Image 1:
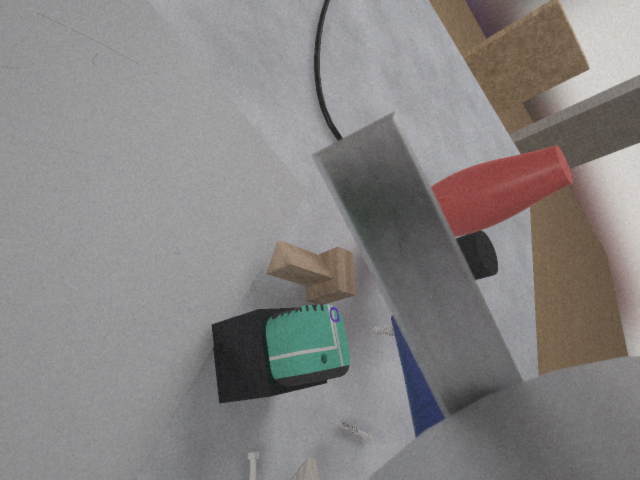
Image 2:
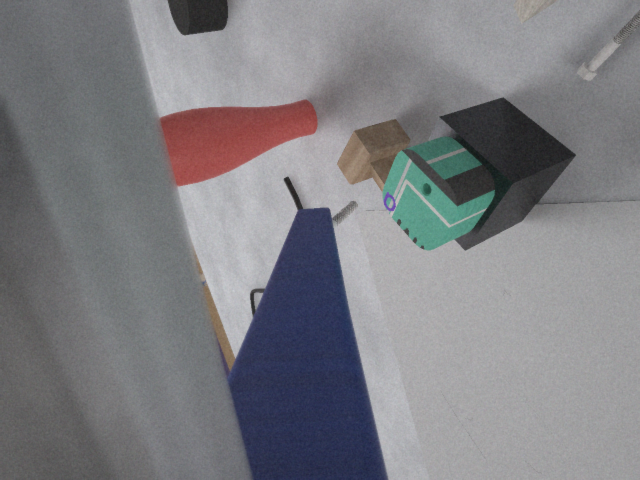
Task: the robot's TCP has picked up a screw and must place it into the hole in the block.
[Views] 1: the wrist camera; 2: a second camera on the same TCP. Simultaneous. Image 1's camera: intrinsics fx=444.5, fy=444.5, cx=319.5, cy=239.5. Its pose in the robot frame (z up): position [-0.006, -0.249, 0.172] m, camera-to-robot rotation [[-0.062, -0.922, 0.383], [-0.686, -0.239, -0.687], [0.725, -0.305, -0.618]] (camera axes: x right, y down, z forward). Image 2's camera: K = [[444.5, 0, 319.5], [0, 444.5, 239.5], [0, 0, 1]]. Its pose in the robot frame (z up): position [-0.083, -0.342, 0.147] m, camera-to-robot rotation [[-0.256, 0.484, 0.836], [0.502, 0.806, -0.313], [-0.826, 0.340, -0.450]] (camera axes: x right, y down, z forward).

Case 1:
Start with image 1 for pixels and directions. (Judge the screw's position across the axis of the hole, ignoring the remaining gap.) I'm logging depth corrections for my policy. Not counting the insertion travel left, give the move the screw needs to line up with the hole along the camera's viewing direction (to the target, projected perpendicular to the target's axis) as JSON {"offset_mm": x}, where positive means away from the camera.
{"offset_mm": -9.1}

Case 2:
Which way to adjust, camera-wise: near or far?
Near.

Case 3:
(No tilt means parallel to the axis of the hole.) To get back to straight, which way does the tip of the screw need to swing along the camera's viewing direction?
Toward the camera

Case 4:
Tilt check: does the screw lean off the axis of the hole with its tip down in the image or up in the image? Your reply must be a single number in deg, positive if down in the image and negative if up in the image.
-10

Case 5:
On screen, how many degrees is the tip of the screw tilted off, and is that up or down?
10°, up

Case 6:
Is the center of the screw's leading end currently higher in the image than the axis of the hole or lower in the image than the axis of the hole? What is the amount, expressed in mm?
Higher, 6.7 mm
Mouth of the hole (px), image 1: (324, 358)
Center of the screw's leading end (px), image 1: (375, 330)
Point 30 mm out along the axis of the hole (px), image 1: (387, 347)
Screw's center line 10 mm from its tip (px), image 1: (390, 331)
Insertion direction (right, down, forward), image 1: [-0.72, 0.30, 0.62]
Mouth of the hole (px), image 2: (425, 189)
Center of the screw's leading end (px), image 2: (354, 204)
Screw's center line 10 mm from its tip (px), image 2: (338, 218)
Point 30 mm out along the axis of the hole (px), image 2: (350, 219)
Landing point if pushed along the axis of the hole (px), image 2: (401, 186)
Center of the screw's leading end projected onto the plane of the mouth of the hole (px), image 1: (335, 339)

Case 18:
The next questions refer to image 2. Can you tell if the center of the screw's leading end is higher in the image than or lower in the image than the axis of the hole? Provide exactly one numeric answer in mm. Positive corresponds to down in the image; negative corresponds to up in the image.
-3.7

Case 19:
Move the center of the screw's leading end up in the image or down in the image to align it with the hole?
Down
